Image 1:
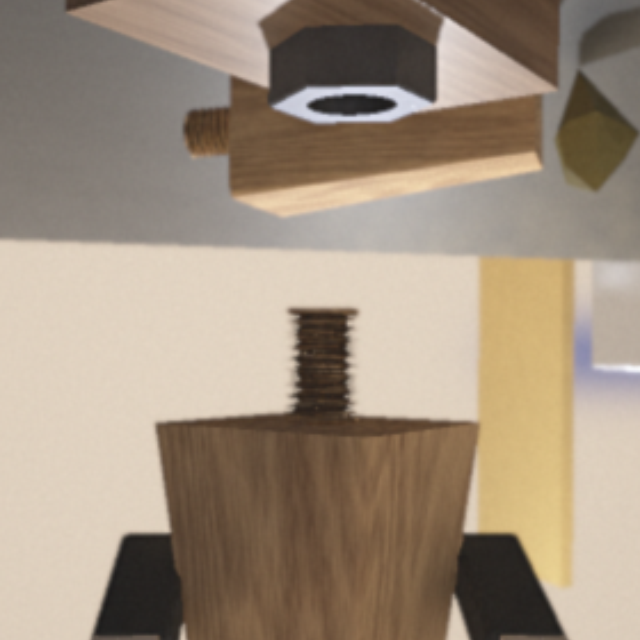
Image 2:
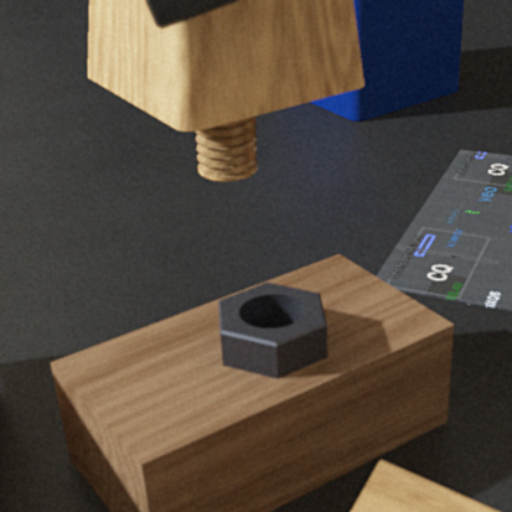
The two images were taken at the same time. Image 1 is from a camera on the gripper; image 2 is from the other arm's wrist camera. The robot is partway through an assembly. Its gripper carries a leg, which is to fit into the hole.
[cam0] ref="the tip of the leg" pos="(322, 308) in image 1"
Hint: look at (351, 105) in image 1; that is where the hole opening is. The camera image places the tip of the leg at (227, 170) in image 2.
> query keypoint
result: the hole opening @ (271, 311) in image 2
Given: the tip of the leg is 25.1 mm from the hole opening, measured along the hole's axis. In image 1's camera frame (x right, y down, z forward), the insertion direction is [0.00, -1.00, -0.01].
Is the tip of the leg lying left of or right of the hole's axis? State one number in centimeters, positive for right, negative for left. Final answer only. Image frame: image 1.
-0.36
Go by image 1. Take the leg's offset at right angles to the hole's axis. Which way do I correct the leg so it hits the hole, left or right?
right
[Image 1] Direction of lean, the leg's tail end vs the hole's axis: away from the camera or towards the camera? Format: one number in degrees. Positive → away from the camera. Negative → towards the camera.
-1
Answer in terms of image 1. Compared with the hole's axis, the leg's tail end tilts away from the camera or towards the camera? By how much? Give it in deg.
towards, 1°
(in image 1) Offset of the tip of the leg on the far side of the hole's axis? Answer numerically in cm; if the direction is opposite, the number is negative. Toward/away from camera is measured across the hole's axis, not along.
0.59
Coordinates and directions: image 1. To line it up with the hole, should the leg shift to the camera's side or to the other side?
the camera's side
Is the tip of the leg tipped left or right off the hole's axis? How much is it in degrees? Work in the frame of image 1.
0°
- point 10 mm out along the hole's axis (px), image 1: (351, 185)
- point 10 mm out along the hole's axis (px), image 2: (268, 260)
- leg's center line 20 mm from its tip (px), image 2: (221, 47)
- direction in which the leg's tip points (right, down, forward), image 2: [0.02, 0.84, 0.54]
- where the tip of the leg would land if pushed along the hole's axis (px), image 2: (237, 302)
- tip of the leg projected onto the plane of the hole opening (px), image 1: (323, 116)
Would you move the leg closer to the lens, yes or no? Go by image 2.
Yes
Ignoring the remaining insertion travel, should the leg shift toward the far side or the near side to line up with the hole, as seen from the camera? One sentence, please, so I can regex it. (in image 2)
It should shift toward the near side.
